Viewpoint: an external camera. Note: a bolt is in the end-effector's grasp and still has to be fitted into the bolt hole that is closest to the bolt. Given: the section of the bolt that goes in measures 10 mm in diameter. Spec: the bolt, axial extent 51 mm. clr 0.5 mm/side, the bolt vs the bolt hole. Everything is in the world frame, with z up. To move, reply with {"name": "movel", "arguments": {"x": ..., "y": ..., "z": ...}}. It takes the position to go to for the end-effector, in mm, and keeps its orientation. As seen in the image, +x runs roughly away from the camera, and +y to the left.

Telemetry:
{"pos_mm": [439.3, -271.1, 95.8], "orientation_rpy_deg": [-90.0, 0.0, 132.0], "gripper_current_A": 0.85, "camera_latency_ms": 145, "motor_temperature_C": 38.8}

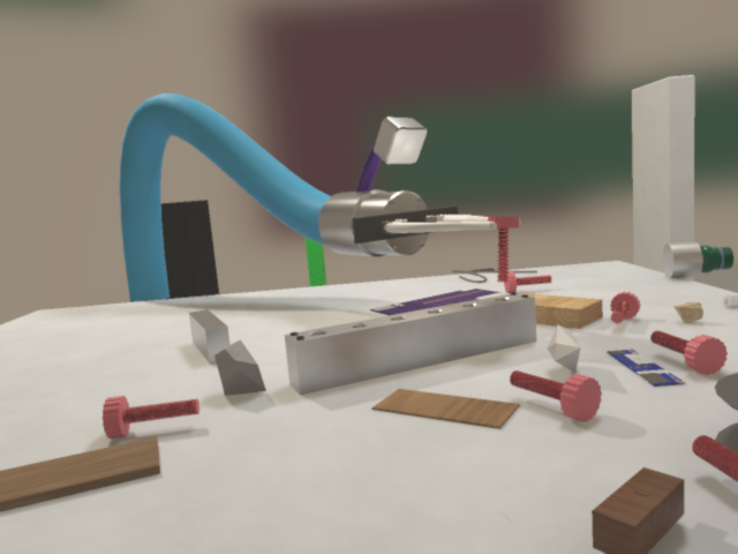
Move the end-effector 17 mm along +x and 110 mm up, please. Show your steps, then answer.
Now at [439.3, -271.1, 95.8]
Move by [17.0, 0.0, 110.0]
x: 439.3 + 17.0 = 456.3
y: -271.1 + 0.0 = -271.1
z: 95.8 + 110.0 = 205.8
=> {"name": "movel", "arguments": {"x": 456.3, "y": -271.1, "z": 205.8}}
